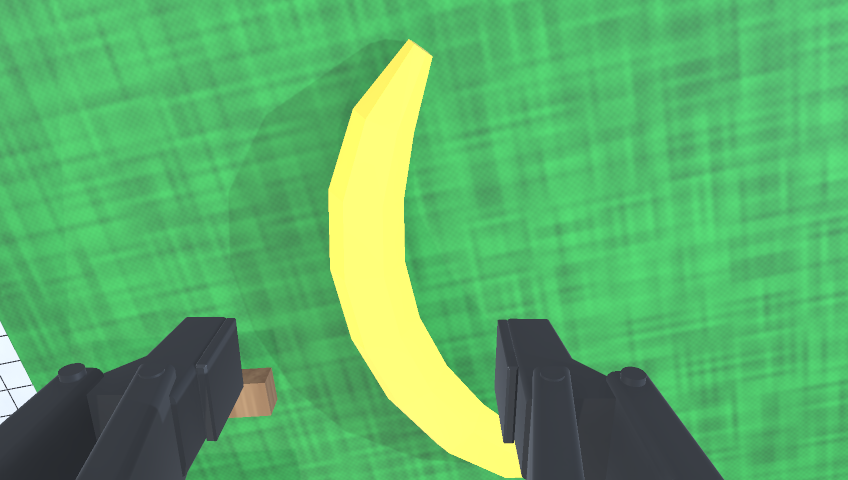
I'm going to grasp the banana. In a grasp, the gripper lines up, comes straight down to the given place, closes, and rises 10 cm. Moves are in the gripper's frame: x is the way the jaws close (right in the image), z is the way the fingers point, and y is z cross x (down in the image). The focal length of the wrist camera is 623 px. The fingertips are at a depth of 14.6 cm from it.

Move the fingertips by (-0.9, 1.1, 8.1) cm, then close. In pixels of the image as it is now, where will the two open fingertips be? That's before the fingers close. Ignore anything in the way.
(282, 264) and (447, 265)

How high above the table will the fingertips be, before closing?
0.9 cm

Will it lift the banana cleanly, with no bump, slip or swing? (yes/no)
yes
